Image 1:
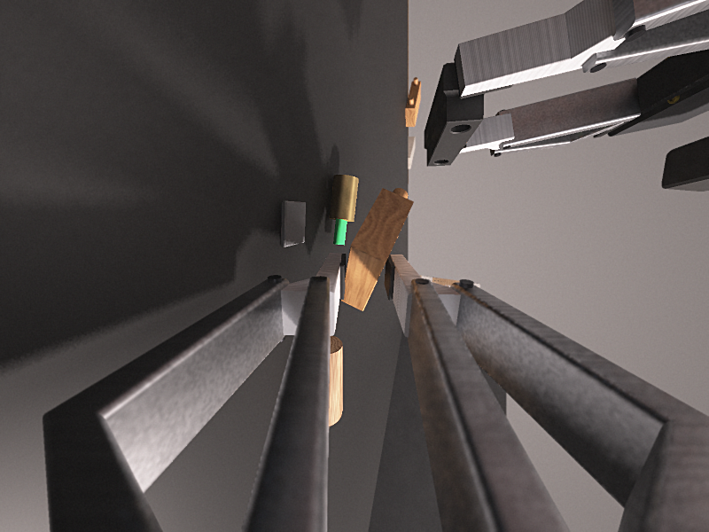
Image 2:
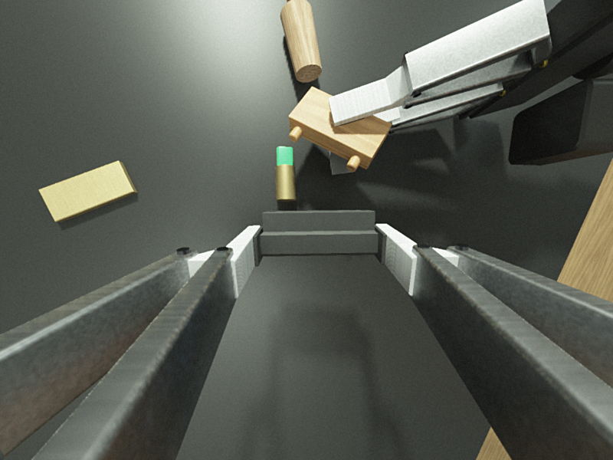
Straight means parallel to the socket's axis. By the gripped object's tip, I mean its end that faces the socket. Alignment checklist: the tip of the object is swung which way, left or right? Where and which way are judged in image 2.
left
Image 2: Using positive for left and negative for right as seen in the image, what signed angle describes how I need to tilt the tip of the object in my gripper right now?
-31°
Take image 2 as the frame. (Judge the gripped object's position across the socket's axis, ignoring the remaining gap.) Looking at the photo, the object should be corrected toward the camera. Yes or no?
Yes
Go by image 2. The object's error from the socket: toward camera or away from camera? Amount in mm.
Away from camera, 31 mm.
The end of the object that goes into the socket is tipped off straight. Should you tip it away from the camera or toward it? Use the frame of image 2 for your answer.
away
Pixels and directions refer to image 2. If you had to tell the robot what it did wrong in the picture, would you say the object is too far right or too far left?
I'd say it's too far right.
